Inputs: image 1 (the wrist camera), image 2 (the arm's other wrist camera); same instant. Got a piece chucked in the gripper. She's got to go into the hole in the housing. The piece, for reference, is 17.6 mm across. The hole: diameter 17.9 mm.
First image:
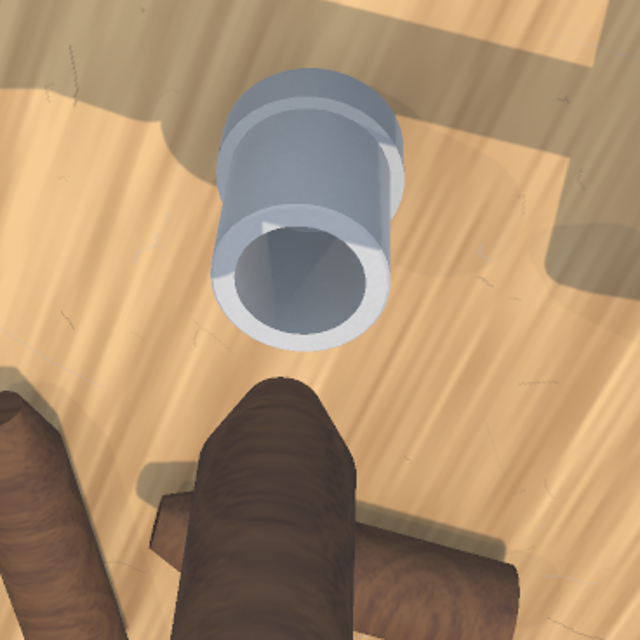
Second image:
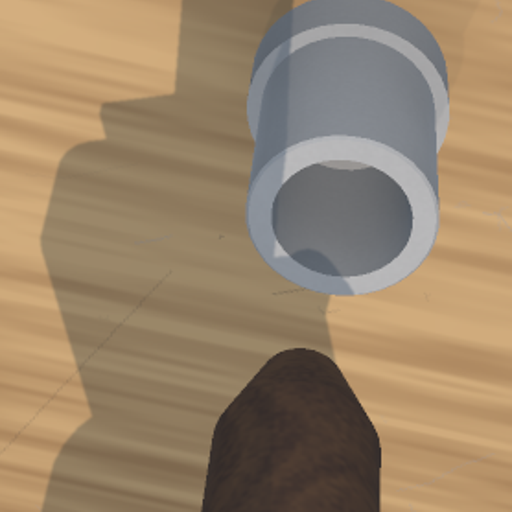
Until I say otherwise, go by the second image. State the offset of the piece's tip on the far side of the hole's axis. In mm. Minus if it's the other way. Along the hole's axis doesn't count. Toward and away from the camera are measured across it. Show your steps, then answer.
The second image: tip at (301, 380), hole at (341, 219)
The first image: tip at (282, 407), hole at (299, 281)
Let g be the gap along the axis, d the offset away from the second image's camera, and s the offset to the right in the second image
s ≈ -3.4 mm
In the second image it looks 17.7 mm out along the axis: 0.58 g + 0.81 d + 0.01 s = 17.7
In the first image it looks -0.6 mm across the axis (right is positive): -0.99 d - 0.11 s = -0.6
Solving: g = 29.2 mm, d = 1.0 mm
Answer: 1.0
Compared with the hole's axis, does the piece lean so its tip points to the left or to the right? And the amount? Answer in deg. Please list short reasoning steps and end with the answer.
Tip at (301, 380)
10 mm back along its center line: (296, 445)
If it were straight, that would be at (296, 446)
The difference has a component of 0.2 px to the left
At about 9.63 px/mm, that's 0.2 / 9.63 = 0.0 mm
Its tail end leans asin(0.0 / 10) = 0° that way
Answer: 0 degrees
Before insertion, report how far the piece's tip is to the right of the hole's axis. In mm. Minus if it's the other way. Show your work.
Tip at (301, 380), hole at (341, 219)
Gap along the axis ≈ 29.2 mm
Pushed straight in, it lands at (314, 223)
Its miss has a component of 27.0 px to the left
Scale that way ≈ 7.93 px/mm
Offset = 27.0 / 7.93 = 3.4 mm
Answer: -3.4
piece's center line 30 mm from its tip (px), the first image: (263, 615)
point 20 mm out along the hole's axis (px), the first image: (290, 379)
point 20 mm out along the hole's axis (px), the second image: (336, 322)
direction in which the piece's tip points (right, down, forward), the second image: [0.08, -0.44, 0.90]
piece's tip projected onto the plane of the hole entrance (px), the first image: (297, 259)
